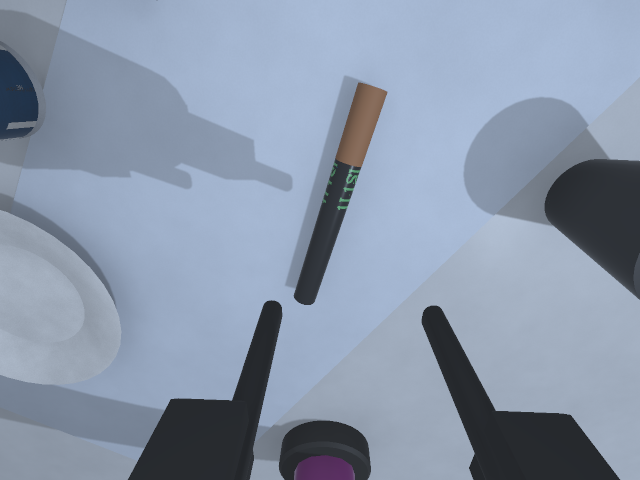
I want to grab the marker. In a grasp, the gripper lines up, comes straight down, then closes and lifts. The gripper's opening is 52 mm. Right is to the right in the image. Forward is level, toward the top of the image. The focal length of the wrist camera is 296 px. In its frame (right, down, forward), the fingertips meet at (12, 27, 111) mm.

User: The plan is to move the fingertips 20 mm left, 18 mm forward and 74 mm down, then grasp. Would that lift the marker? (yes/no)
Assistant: no

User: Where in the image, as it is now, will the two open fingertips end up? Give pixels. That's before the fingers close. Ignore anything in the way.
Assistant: (264, 202) and (354, 204)

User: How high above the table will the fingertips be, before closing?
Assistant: 20 mm

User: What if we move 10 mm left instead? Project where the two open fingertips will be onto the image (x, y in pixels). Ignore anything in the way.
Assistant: (255, 310) and (394, 314)

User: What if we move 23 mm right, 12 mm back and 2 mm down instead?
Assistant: (343, 333) and (475, 337)

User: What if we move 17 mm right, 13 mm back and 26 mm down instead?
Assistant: (327, 299) and (438, 302)

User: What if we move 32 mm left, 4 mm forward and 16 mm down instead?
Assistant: (212, 276) and (335, 280)
